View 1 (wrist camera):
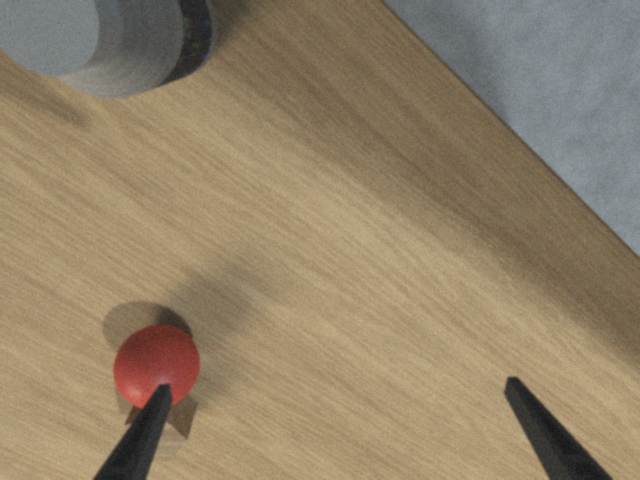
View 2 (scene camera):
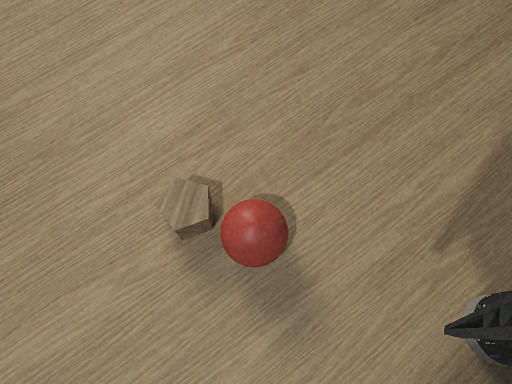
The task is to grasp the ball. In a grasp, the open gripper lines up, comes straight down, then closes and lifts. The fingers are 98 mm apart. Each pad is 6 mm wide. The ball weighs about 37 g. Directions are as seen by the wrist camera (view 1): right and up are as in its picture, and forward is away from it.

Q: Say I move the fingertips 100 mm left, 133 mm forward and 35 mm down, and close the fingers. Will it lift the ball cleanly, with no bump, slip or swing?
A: Yes

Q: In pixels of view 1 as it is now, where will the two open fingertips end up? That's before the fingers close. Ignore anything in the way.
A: [77, 374] and [244, 370]

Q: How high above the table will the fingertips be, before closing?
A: 30 mm
